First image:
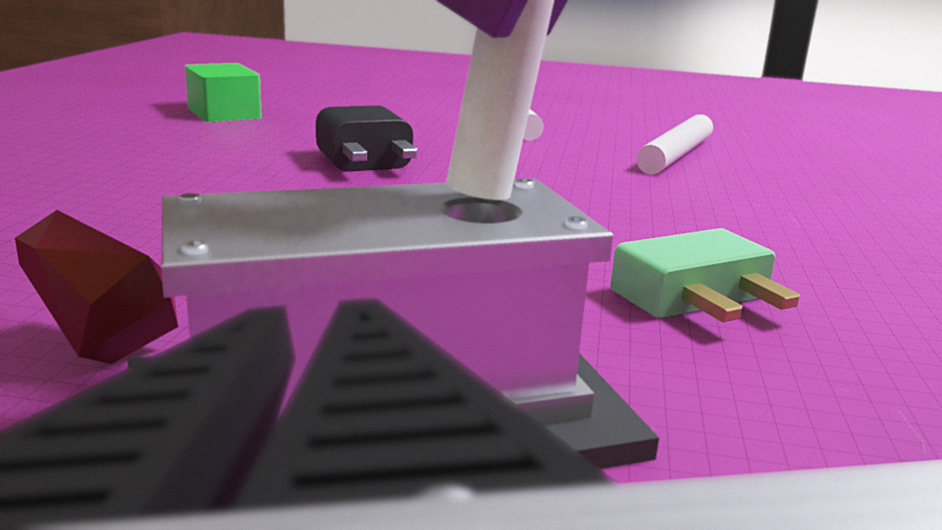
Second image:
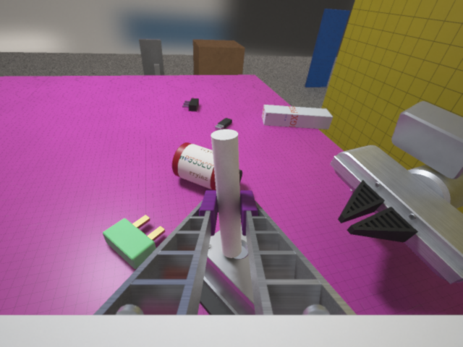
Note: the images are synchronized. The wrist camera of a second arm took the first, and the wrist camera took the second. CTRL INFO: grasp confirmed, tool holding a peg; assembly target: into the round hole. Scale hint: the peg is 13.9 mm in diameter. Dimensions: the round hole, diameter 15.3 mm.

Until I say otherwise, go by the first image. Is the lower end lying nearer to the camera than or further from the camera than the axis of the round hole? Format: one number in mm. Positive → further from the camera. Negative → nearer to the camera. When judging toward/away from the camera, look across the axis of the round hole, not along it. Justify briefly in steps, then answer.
The first image: lower end at (478, 189), round hole at (480, 209)
The second image: lower end at (231, 249), round hole at (238, 248)
Let g be the gap along the axis, d the offset away from the first image's camera, and s the offset to the right in the first image
s ≈ -0.8 mm
In the first image it looks 4.3 mm out along the axis: 0.95 g + 0.31 d = 4.3
In the second image it looks -4.2 mm across the axis (right is positive): -0.84 d - 0.54 s = -4.2
Solving: g = 2.7 mm, d = 5.5 mm
Answer: 5.5

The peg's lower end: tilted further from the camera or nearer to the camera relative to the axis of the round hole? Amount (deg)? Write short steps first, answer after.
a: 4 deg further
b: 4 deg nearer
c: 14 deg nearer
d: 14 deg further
If it were straight, the peg would be seen about 73° from end-on
It's seen about 77° from end-on
Its tail end leans 77 - 73 = 4° further from the camera, so its lower end points nearer to the camera
Answer: b

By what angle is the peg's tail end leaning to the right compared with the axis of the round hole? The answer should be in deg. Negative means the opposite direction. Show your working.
Lower end at (478, 189)
30 mm back along its center line: (508, 46)
If it were straight, that would be at (486, 44)
The difference has a component of 22.0 px to the right
At about 5.01 px/mm, that's 22.0 / 5.01 = 4.4 mm
Its tail end leans asin(4.4 / 30) = 8° that way, so its lower end points to the left
Answer: 8

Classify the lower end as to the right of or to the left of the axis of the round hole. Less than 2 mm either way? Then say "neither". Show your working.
Lower end at (478, 189), round hole at (480, 209)
Gap along the axis ≈ 2.7 mm
Pushed straight in, it lands at (477, 201)
Its miss has a component of 3.9 px to the left
Scale that way ≈ 4.76 px/mm
Offset = 3.9 / 4.76 = 0.8 mm
Answer: neither

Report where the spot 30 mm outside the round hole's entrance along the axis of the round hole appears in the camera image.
(489, 62)

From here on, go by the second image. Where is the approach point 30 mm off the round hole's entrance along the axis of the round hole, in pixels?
(242, 220)

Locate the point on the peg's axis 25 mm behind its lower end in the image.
(230, 223)

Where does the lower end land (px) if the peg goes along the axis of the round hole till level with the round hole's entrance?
(231, 252)
